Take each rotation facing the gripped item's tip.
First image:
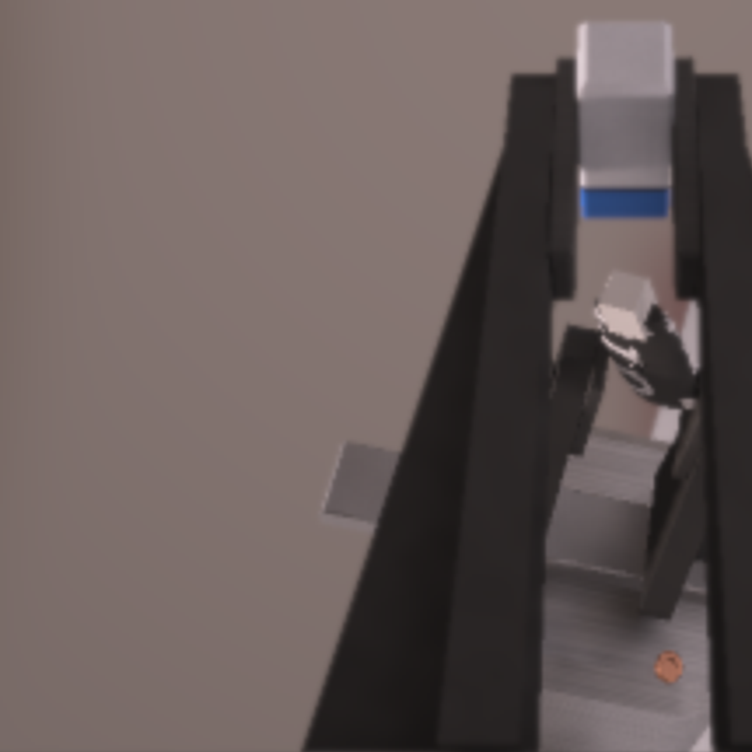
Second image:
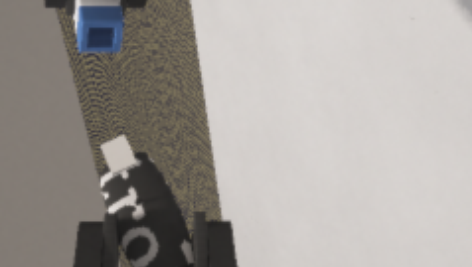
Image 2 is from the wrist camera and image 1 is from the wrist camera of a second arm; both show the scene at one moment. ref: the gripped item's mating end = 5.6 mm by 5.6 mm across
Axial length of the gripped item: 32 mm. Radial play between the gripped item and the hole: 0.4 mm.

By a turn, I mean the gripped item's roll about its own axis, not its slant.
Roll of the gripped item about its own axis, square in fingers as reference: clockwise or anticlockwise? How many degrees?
13° clockwise

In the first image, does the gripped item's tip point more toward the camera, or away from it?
toward
